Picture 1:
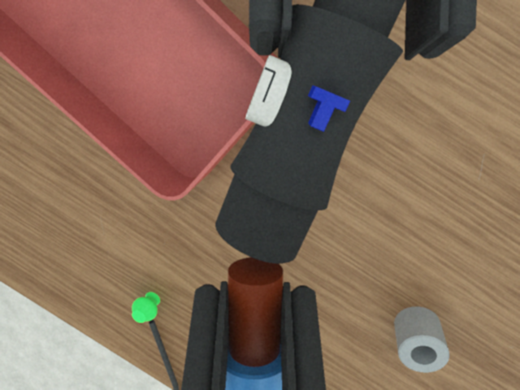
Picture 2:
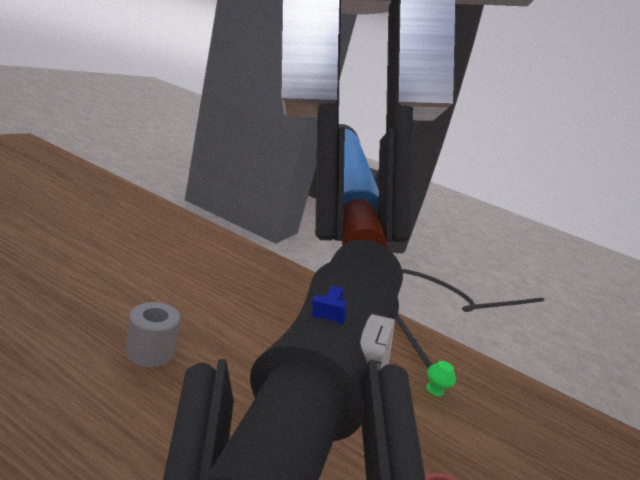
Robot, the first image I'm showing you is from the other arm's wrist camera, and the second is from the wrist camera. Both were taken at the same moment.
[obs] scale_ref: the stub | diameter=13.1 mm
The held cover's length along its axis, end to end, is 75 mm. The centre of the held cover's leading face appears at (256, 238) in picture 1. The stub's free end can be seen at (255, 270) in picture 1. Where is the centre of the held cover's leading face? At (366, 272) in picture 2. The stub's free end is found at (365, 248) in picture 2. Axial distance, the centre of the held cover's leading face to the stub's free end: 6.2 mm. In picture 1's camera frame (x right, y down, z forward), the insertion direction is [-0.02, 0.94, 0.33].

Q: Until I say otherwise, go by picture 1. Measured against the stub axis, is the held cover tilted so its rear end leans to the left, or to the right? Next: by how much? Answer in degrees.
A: 21° right
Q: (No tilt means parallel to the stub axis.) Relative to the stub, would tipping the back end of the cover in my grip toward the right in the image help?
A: No
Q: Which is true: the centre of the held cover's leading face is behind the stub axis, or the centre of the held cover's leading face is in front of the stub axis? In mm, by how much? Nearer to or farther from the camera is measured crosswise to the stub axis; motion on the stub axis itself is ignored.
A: 4.3 mm behind
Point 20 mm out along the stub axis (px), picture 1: (256, 190)
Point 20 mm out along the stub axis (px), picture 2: (374, 286)
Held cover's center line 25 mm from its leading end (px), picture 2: (341, 322)
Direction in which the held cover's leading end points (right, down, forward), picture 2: [0.33, -0.43, 0.84]
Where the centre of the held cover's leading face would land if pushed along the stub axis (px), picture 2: (364, 261)
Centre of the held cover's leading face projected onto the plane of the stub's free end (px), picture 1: (255, 261)
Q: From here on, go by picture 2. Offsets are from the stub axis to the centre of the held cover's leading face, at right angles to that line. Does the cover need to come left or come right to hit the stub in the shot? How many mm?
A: Right, 1.2 mm
